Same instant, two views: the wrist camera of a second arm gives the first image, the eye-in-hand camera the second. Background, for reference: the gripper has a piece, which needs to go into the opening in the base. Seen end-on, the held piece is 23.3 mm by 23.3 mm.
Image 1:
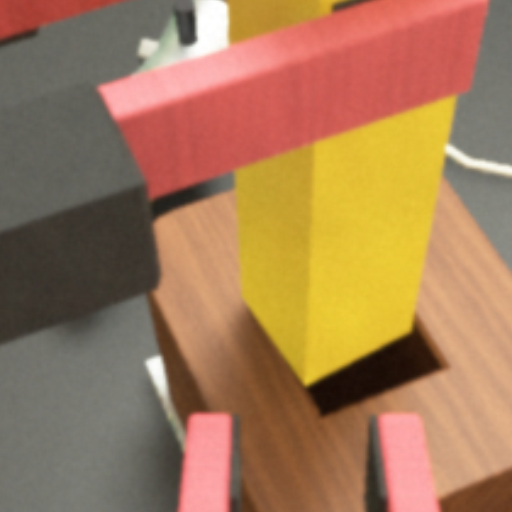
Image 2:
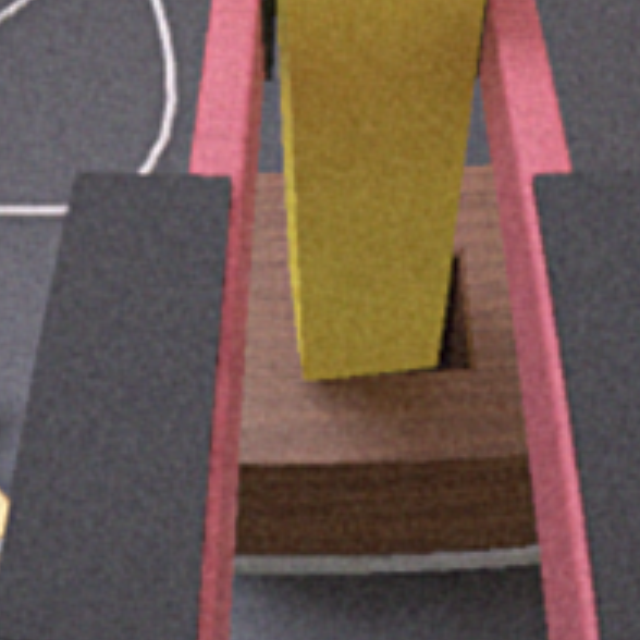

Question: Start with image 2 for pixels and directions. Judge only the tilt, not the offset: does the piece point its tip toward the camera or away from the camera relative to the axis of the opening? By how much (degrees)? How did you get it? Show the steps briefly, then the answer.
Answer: If it were straight, the piece would be seen about 32° from end-on
It's seen about 33° from end-on
Its back end leans 33 - 32 = 1° away from the camera, so its tip points toward the camera
Answer: toward, 1 degree
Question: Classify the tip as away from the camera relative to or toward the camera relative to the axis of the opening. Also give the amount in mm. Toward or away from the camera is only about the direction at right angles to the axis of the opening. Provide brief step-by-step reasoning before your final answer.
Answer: Image 2: tip at [360, 322], opening at [396, 310]
Image 1: tip at [325, 316], opening at [353, 339]
Let g be the gap along the axis, d the offset away from image 2's camera, and s the offset to the right in image 2
s ≈ -6.6 mm
In image 2 it looks -2.3 mm out along the axis: 0.54 g + 0.84 d + 0.03 s = -2.3
In image 1 it looks -5.7 mm across the axis (right is positive): 0.88 d + 0.47 s = -5.7
Solving: g = 0.7 mm, d = -3.0 mm
Answer: toward, 3.0 mm
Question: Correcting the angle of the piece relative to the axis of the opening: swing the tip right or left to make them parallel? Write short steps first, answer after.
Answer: Tip at [360, 322]
50 mm back along its center line: [366, 137]
If it were straight, that would be at [351, 141]
The difference has a component of 14.9 px right
At about 6.84 px/mm, that's 14.9 / 6.84 = 2.2 mm
Its back end leans asin(2.2 / 50) = 3° that way, so its tip points left
Answer: right
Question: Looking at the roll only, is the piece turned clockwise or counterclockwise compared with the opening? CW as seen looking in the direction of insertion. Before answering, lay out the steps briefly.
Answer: Across its tip, its midline runs from [302, 328] to [417, 316]
Matched to the opening, that would run from [302, 322] to [418, 322]
So it's rolled about 7° counterclockwise
Answer: counterclockwise
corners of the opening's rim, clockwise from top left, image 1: [266, 313], [383, 269], [444, 365], [321, 414]
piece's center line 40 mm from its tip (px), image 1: [334, 170]
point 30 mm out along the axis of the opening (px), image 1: [359, 232]
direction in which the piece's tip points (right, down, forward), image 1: [0.01, 0.45, 0.89]
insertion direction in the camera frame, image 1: [0.04, 0.48, 0.88]
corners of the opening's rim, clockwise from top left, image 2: [328, 257], [459, 253], [470, 365], [328, 370]
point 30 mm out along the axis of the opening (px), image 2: [396, 211]
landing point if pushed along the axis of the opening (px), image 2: [360, 324]
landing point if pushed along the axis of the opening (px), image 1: [325, 318]
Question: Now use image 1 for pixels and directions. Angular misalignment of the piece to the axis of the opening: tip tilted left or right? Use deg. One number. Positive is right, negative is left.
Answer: -2
